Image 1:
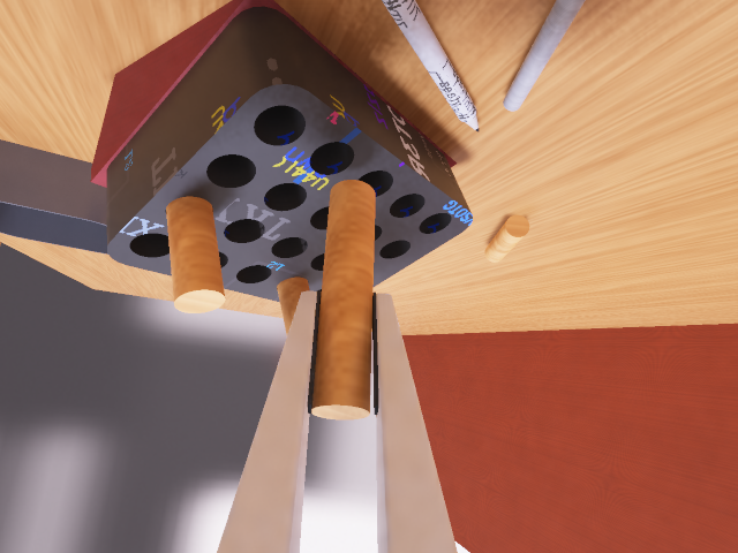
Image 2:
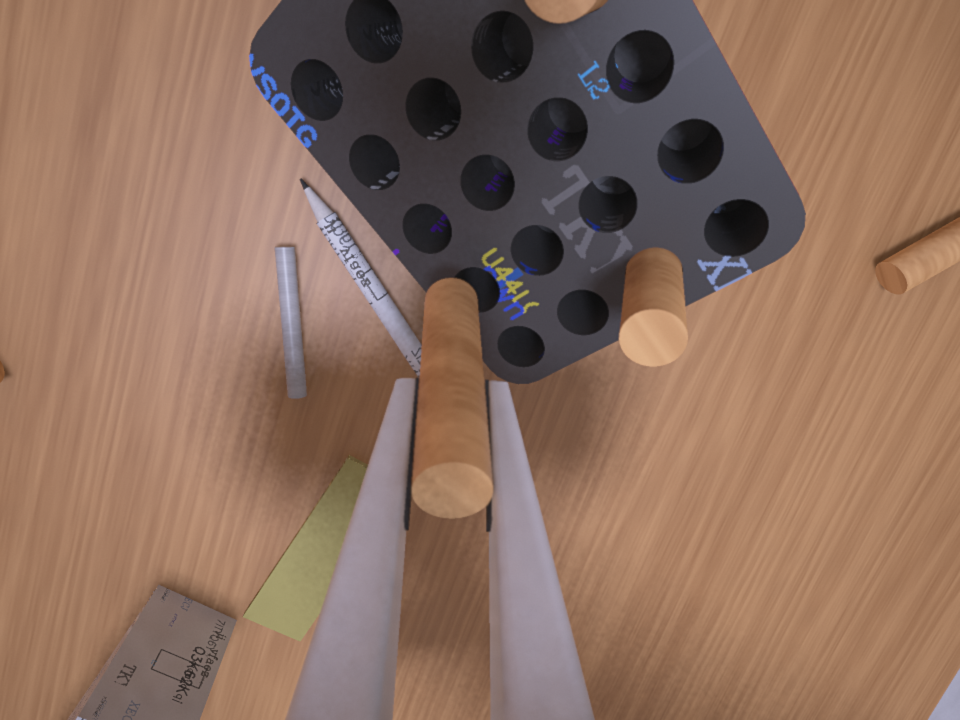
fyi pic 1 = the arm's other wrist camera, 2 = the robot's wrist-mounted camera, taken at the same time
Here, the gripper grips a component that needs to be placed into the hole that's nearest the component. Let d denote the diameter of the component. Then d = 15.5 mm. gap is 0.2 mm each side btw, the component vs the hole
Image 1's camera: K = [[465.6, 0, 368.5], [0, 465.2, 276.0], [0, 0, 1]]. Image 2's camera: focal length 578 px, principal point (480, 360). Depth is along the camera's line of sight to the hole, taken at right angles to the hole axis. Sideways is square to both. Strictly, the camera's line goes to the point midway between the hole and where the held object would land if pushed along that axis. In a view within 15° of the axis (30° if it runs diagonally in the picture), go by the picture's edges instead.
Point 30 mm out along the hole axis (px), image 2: (448, 337)
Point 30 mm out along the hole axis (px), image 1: (353, 227)
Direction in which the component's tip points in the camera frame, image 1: [0.03, -0.86, 0.50]
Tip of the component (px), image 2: (451, 301)
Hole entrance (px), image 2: (475, 290)
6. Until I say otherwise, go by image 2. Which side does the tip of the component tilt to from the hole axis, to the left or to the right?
Left
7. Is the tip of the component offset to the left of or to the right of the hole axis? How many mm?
4.6 mm left
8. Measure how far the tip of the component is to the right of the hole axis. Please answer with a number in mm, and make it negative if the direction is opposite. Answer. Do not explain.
-4.6
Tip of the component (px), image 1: (352, 195)
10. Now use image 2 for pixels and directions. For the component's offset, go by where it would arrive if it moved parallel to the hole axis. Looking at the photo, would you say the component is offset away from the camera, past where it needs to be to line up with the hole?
No
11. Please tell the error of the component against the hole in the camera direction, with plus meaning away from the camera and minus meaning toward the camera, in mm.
-0.9 mm
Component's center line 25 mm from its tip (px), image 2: (451, 349)
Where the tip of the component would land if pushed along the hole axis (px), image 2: (464, 280)
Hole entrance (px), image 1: (332, 159)
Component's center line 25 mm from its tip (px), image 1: (349, 256)
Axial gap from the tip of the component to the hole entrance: 14.9 mm
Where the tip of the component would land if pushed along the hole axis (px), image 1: (342, 163)
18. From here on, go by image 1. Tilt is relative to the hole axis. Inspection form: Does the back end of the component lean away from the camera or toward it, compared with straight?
The back end leans 4.6° toward the camera.
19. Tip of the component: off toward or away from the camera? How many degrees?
Away, 4.6°
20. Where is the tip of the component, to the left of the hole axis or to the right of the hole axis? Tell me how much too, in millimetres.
3.1 mm right
